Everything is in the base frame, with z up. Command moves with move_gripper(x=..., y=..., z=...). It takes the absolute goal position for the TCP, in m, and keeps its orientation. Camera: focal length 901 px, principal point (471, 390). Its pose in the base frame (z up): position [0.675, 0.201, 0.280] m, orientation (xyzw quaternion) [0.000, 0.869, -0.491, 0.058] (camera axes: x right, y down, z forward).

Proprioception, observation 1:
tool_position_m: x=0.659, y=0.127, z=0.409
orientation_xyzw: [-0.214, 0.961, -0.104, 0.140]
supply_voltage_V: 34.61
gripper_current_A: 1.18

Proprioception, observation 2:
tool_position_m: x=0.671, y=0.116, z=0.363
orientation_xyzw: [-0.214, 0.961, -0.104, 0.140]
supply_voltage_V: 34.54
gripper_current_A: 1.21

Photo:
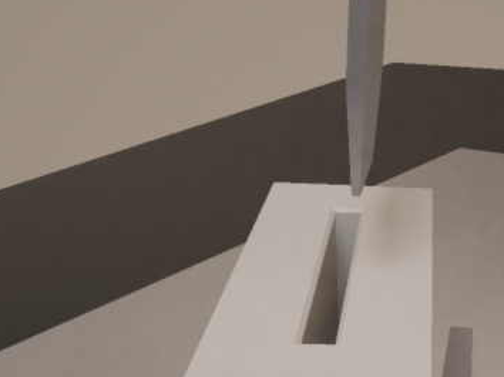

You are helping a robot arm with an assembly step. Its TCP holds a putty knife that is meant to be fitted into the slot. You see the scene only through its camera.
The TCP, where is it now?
x=0.671, y=0.116, z=0.363
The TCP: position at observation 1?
x=0.659, y=0.127, z=0.409
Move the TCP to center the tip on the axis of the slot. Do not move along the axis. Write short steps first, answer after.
Now at x=0.671, y=0.116, z=0.363
Move by x=0.002, y=0.003, z=0.000
x: 0.671 + 0.002 = 0.673
y: 0.116 + 0.003 = 0.119
z: 0.363 + 0.000 = 0.363
So: move_gripper(x=0.673, y=0.119, z=0.363)
